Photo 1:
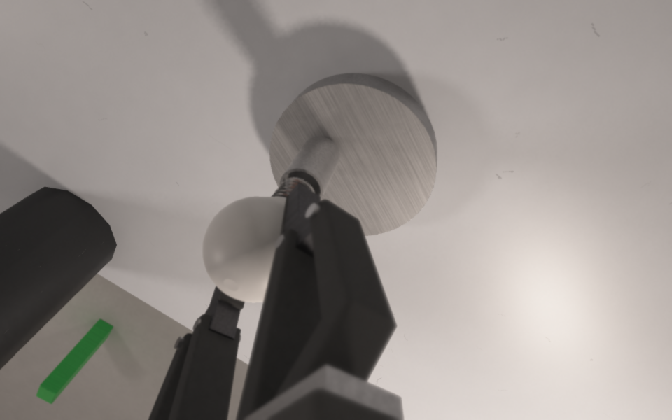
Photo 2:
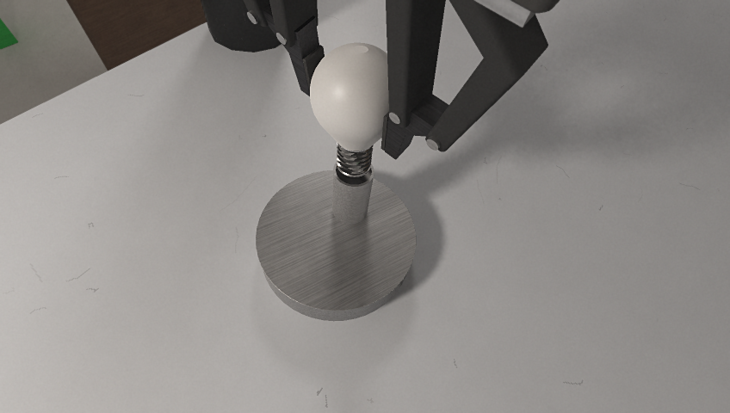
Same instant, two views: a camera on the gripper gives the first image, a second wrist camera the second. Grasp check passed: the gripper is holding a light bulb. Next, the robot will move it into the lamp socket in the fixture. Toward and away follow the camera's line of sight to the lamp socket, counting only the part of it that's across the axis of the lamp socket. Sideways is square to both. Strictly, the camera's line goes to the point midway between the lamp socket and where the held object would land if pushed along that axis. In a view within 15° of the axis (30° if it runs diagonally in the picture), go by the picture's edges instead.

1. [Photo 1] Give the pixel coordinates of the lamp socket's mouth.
[301, 188]

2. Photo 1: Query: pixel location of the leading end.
[298, 192]

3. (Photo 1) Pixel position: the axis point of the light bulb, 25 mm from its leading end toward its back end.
[274, 226]

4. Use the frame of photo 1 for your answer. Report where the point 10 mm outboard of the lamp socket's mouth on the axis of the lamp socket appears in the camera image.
[294, 200]

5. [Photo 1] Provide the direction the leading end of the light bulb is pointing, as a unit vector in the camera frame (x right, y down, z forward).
[0.31, -0.55, 0.77]

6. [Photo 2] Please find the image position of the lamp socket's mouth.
[353, 170]

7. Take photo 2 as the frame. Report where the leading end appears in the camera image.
[353, 165]

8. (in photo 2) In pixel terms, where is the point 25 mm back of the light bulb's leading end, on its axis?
[356, 123]

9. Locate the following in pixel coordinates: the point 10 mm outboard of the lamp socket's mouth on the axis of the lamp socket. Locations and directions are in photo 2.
[355, 156]

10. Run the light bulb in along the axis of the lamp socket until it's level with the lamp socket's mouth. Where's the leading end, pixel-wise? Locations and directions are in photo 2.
[353, 169]

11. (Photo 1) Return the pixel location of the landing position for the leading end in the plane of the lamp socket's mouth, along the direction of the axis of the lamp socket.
[300, 189]

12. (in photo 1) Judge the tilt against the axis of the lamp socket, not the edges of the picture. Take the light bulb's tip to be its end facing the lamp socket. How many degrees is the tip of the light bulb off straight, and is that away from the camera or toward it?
4°, toward the camera

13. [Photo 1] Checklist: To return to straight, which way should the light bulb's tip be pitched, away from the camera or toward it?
The tip should be pitched 4° away from the camera.

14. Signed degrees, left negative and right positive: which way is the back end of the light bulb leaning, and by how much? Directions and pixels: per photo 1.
-4°

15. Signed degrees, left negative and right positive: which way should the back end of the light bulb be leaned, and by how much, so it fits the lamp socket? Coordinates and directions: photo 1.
+4°

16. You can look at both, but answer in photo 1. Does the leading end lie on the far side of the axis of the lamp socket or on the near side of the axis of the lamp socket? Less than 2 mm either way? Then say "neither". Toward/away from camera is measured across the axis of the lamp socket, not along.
neither

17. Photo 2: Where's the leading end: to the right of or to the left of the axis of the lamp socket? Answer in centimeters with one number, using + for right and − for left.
-0.03

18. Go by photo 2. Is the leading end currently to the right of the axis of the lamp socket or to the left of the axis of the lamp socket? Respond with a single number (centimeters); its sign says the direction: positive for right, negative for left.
-0.03
